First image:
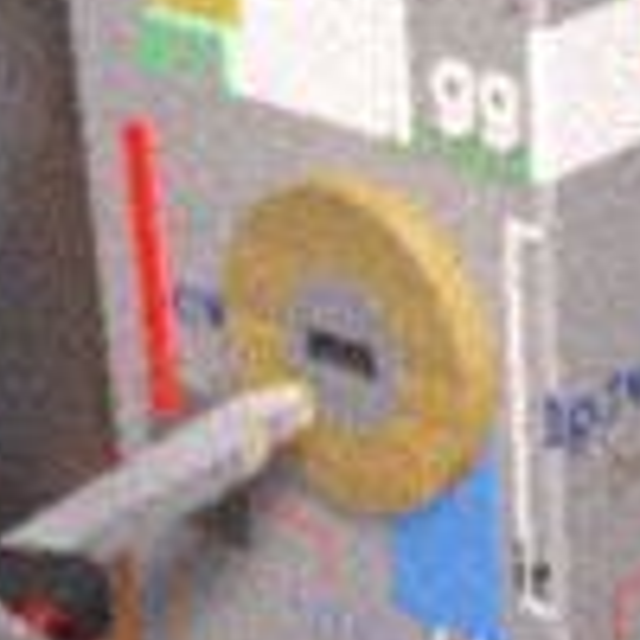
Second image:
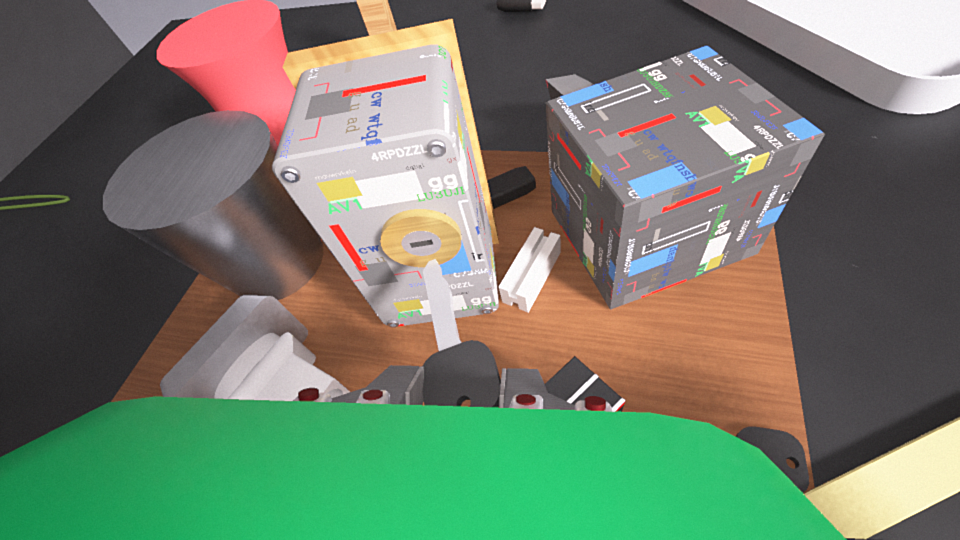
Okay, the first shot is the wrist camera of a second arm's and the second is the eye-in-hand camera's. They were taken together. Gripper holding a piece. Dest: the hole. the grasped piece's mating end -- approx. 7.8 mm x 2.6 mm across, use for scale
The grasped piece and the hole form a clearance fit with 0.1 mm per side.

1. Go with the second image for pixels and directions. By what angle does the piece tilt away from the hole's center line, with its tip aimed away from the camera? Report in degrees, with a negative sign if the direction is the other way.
3
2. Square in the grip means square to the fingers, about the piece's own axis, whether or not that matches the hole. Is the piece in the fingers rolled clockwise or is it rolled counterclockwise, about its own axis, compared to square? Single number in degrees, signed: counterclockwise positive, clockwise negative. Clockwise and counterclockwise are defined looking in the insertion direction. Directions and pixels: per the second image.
14
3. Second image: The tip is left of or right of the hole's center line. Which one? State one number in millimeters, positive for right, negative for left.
4
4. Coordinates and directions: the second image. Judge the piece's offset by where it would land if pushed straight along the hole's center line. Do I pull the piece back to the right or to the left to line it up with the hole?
left
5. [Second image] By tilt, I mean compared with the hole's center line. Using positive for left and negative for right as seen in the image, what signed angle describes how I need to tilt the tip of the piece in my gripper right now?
-9°
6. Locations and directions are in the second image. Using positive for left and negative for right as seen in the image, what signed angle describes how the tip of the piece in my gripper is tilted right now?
9°
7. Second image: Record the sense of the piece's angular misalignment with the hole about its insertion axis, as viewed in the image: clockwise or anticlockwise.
anticlockwise
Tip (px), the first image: [299, 401]
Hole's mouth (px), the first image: [341, 352]
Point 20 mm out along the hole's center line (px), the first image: [162, 436]
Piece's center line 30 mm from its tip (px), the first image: [64, 549]
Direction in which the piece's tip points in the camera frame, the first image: [0.53, -0.47, 0.70]
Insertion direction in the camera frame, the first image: [0.67, -0.43, 0.60]
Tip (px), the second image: [433, 262]
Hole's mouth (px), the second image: [421, 243]
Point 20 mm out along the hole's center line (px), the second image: [420, 291]
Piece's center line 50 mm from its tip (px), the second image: [464, 401]
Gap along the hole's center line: 9 mm
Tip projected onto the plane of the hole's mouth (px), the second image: [433, 241]
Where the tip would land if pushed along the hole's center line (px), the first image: [378, 364]
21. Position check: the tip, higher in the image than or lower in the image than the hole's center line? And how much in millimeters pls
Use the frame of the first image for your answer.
Lower, 2 mm
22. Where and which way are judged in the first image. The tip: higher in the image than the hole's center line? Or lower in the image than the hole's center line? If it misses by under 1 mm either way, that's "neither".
Lower
